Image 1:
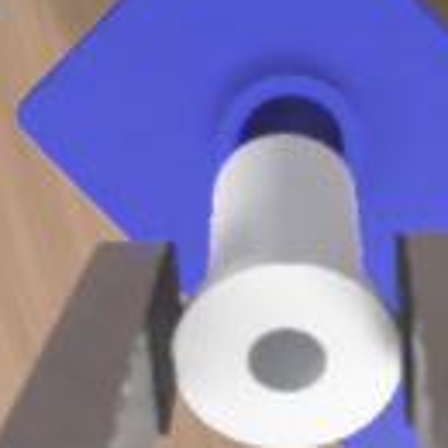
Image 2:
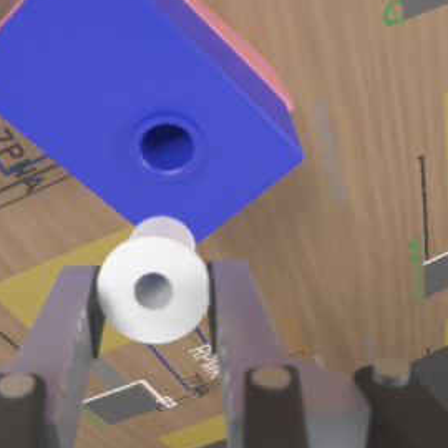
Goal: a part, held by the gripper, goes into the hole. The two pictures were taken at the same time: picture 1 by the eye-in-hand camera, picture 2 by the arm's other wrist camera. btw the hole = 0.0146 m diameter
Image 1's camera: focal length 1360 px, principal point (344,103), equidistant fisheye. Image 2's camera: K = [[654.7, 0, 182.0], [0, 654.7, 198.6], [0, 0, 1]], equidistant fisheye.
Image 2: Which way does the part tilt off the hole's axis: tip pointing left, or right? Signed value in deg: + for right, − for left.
2.4
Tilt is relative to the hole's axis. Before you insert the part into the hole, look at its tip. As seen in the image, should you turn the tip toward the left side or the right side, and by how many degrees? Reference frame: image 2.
The left side, 2.4 degrees
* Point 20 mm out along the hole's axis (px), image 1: (286,163)
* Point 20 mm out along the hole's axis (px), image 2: (165,187)
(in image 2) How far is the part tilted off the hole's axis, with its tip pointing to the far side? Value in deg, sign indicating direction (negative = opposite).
22.0
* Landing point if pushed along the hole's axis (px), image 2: (164,147)
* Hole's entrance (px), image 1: (290,148)
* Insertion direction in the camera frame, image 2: [-0.01, -0.54, 0.84]
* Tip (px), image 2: (161,249)
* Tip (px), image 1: (284,197)
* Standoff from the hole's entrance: 46.6 mm
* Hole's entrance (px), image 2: (166,149)
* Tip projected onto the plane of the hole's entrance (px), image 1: (294,153)
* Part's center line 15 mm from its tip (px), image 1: (285,276)
